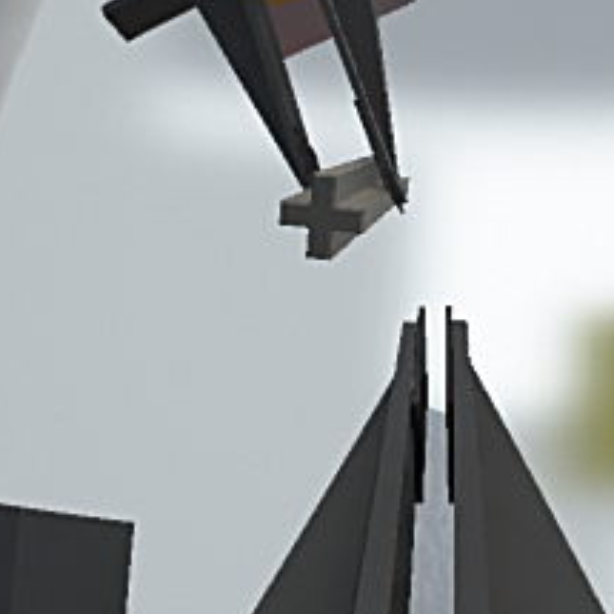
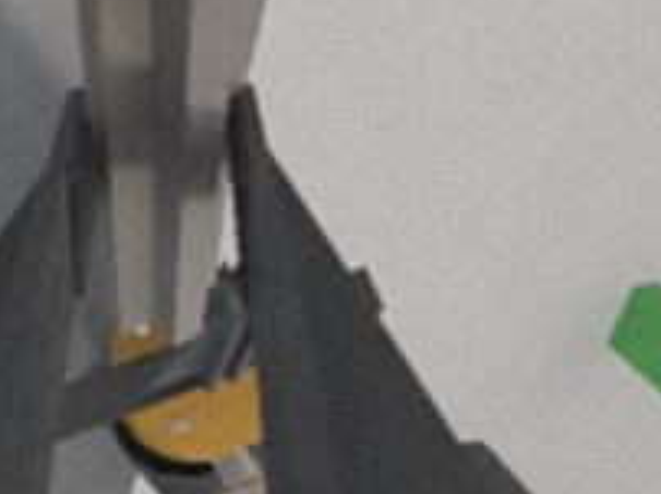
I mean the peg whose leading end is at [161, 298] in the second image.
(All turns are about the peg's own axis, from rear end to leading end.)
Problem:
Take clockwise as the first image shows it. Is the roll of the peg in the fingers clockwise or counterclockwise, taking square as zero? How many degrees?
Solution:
Clockwise, 29.4°
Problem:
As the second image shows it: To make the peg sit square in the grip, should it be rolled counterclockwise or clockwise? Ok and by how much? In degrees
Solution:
Clockwise, 29.4°
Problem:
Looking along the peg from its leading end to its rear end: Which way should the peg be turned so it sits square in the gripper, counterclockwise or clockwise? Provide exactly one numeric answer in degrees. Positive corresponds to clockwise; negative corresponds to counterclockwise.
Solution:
-29.4
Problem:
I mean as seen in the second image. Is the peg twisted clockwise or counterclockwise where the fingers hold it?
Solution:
Counterclockwise
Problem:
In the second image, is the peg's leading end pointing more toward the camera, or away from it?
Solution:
Away
